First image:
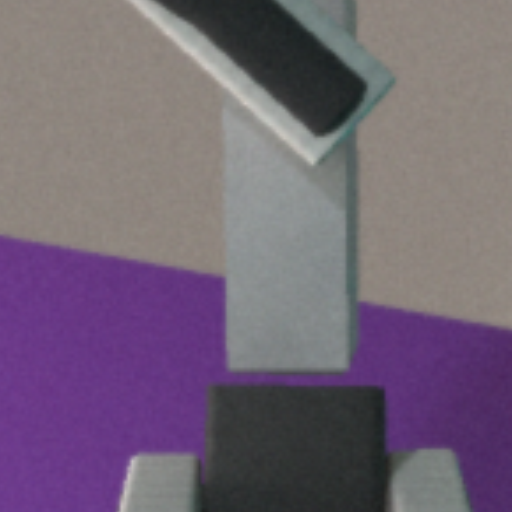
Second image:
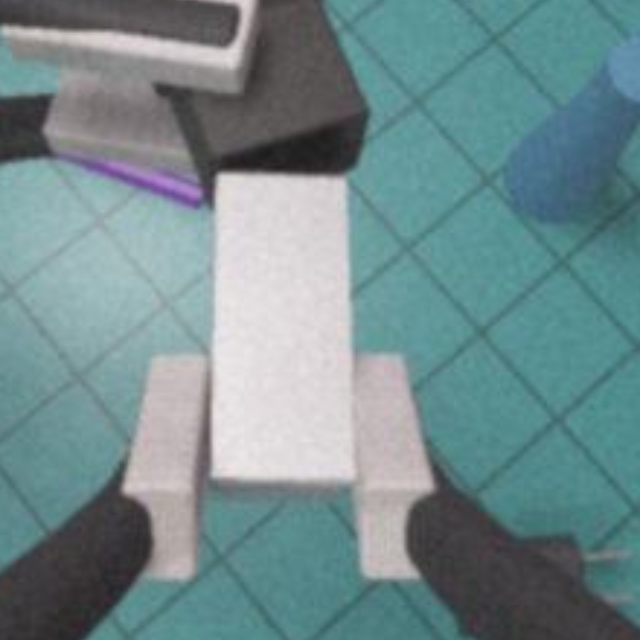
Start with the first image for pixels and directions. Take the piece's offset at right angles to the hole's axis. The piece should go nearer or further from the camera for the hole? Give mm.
Further, 2.9 mm.
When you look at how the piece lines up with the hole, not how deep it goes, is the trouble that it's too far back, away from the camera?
No
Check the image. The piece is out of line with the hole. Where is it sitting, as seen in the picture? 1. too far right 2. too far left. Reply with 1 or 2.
2
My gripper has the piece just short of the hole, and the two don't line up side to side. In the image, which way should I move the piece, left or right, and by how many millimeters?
Right, 0.7 mm
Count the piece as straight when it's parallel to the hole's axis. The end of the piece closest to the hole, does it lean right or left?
It leans right.
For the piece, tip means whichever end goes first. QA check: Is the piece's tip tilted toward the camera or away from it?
The tip is tilted 19.8° away from the camera.
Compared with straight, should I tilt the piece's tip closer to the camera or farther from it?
Closer to the camera.
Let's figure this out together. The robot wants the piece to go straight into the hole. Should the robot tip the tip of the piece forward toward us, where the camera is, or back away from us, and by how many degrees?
Forward toward us, 19.8 degrees.
